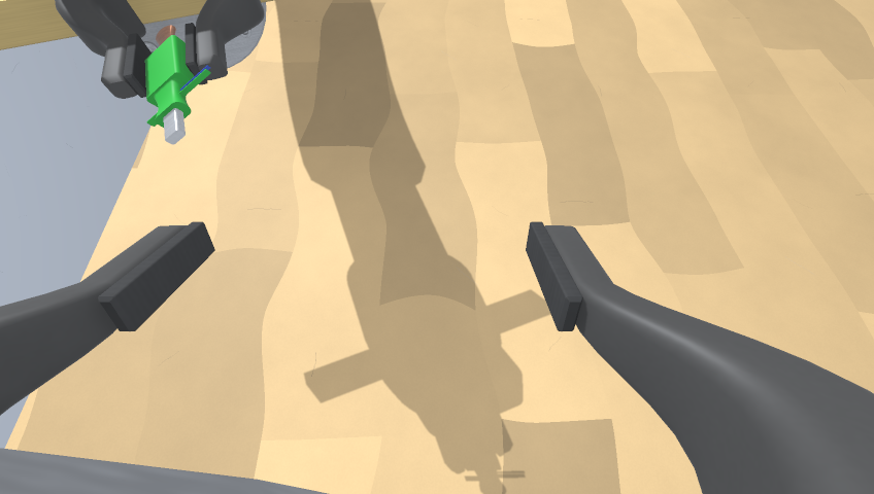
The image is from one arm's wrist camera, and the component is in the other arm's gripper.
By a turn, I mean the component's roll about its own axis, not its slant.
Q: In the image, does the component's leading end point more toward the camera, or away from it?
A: Toward

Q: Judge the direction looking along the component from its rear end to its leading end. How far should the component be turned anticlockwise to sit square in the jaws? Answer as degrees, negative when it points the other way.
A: 26

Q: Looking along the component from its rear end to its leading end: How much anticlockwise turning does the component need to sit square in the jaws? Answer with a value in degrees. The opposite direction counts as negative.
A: 26
